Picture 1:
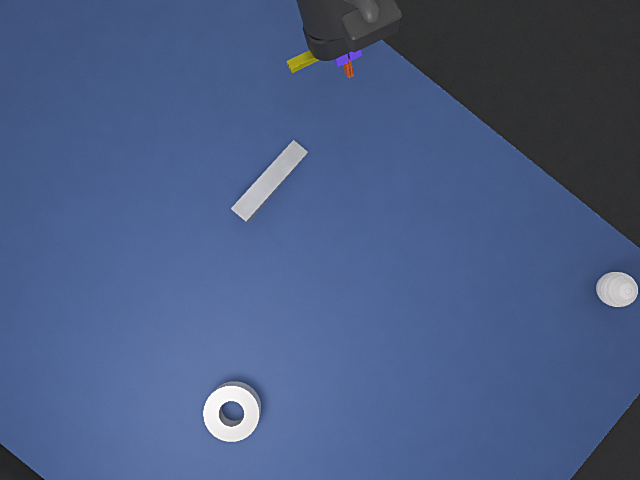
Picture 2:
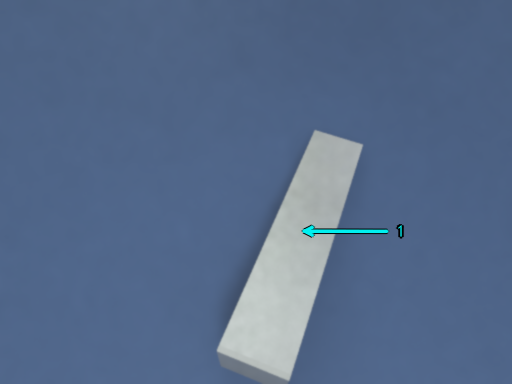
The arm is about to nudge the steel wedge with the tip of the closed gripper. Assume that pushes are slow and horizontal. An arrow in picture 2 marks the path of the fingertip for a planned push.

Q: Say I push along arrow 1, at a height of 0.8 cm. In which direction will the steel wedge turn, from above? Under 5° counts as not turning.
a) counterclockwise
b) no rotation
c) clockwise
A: a
